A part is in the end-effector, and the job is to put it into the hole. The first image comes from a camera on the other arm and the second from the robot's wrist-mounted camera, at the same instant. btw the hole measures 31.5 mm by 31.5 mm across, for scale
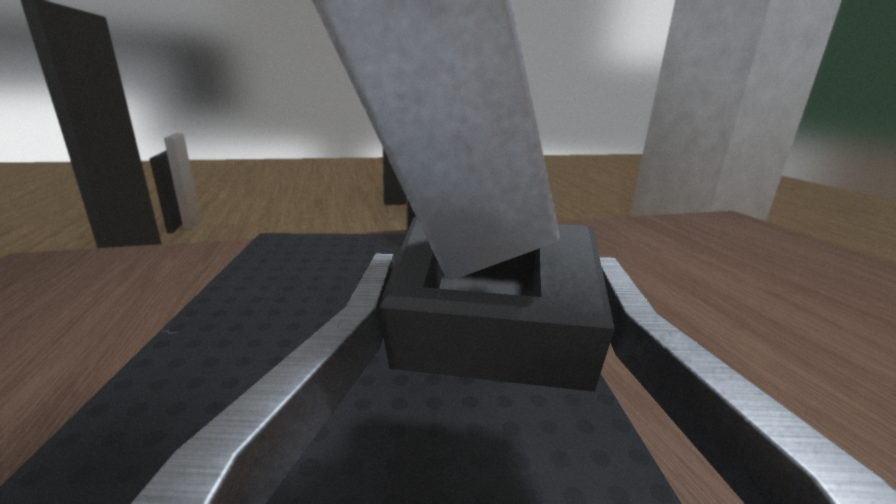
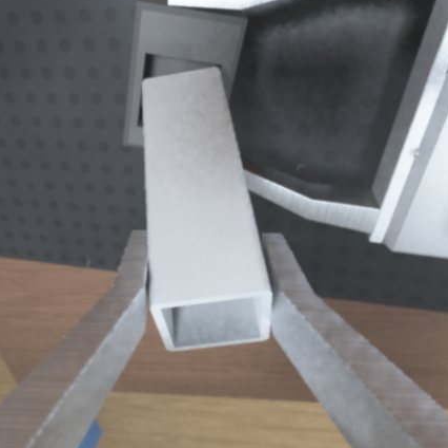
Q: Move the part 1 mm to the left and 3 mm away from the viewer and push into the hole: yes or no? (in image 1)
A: No. Tilt the part's tail end 16 degrees to the right and 5 degrees away from the viewer, pivoting on its tip. Twist it 18 degrees clockwise, as seen from its tail end. Then make that move, and guide it straight in.
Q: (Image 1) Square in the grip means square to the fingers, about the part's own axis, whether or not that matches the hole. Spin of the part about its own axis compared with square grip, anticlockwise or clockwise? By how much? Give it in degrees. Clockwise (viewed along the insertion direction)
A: Anticlockwise, 9 degrees
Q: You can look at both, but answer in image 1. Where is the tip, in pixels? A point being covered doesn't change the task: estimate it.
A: (489, 226)
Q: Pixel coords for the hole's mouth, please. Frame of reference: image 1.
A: (485, 255)
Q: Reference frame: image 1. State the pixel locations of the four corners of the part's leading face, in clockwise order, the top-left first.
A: (430, 215), (525, 179), (562, 239), (446, 282)
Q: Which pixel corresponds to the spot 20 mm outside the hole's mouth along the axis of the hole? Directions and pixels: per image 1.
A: (487, 196)
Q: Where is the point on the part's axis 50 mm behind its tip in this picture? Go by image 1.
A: (423, 35)
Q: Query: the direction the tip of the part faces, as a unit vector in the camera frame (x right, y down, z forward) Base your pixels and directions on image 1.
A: [0.32, 0.71, 0.63]
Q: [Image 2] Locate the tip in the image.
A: (184, 105)
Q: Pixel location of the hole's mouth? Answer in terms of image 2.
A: (177, 96)
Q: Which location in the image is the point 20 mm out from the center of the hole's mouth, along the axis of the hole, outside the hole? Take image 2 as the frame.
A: (178, 114)
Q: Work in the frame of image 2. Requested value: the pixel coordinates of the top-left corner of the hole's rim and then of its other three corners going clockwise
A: (145, 52), (221, 64), (206, 136), (136, 126)
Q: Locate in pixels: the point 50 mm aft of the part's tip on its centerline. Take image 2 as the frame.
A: (197, 199)
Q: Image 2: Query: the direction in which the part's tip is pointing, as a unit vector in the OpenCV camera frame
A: [-0.06, -0.78, 0.62]
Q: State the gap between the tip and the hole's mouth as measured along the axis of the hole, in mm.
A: 12 mm
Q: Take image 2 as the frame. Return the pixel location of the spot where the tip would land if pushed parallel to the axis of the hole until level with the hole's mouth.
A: (184, 95)
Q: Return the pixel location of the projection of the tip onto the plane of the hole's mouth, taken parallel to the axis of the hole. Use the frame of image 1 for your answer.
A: (488, 261)
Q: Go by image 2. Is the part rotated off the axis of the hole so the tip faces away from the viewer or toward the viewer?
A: Toward
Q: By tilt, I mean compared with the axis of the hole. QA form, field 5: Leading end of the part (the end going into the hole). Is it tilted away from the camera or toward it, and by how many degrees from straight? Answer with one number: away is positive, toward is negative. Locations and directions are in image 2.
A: -17°
